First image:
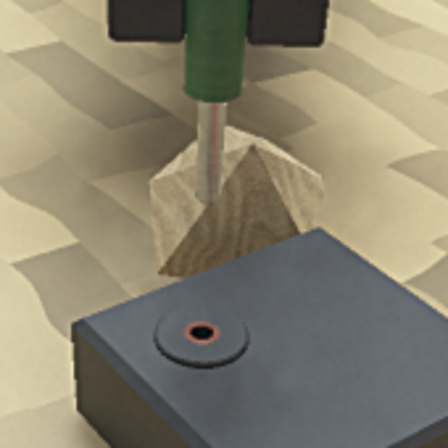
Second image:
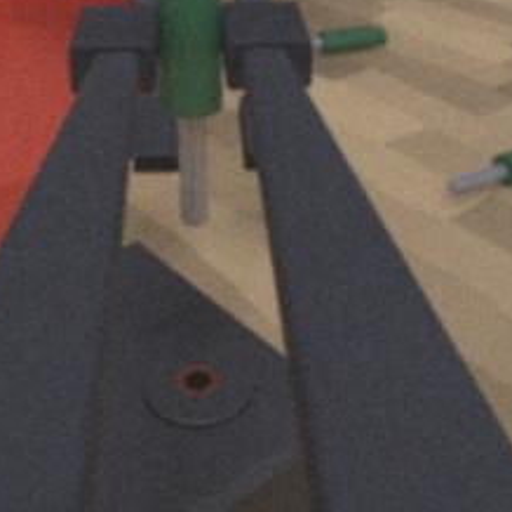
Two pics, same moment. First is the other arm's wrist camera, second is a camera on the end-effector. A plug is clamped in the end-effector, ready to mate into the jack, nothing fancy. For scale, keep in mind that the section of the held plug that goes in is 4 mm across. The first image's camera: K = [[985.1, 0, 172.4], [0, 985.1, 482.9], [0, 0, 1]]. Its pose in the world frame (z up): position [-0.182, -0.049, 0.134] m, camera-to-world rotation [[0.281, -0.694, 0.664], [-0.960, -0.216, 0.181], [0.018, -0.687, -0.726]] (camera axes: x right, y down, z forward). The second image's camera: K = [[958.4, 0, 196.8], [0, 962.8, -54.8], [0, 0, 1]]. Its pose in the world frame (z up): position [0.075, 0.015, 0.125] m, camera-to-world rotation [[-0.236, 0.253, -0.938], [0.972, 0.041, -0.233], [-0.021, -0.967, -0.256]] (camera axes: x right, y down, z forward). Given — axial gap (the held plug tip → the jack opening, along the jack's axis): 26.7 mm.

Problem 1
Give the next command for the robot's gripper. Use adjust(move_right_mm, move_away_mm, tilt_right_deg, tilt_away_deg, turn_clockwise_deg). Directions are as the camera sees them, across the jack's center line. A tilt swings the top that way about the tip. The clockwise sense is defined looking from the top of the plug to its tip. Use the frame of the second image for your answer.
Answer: adjust(-0.1, -0.1, 0, 0, 0)
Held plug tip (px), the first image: (207, 199)
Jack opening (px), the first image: (201, 332)
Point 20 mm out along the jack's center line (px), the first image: (206, 235)
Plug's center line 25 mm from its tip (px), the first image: (215, 41)
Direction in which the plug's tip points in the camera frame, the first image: [-0.02, 0.69, 0.73]
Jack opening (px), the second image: (197, 380)
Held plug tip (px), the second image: (194, 221)
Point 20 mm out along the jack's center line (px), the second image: (194, 263)
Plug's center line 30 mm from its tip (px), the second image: (189, 23)
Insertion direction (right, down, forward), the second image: [0.02, 0.97, 0.26]
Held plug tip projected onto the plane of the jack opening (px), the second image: (198, 380)
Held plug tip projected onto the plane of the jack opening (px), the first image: (201, 333)
